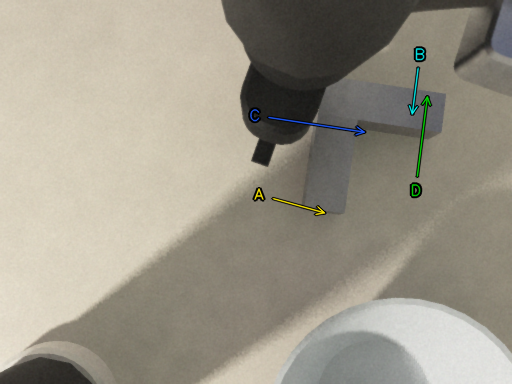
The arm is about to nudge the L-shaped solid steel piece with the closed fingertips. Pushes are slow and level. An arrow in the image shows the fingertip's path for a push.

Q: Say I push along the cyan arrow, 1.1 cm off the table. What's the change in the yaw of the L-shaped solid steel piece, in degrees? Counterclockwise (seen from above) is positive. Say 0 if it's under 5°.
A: -16
